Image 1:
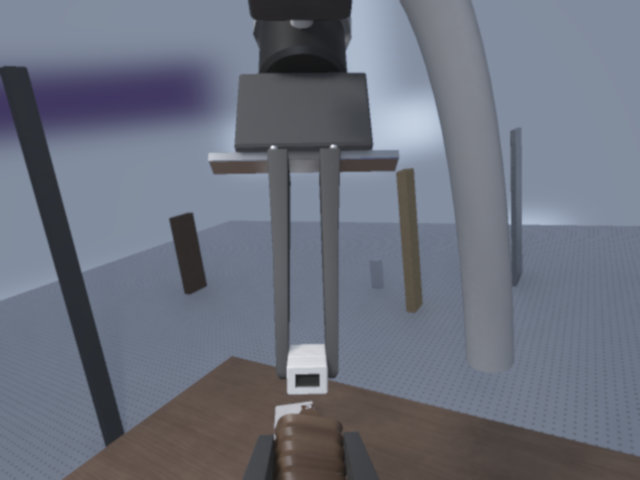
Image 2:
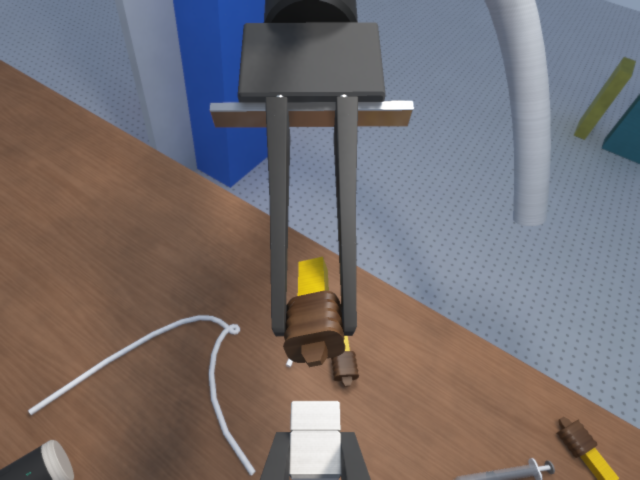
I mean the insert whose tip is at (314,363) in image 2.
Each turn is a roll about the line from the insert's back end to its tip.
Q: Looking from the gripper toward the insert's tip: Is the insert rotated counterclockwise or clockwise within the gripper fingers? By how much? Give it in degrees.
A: Clockwise, 15°
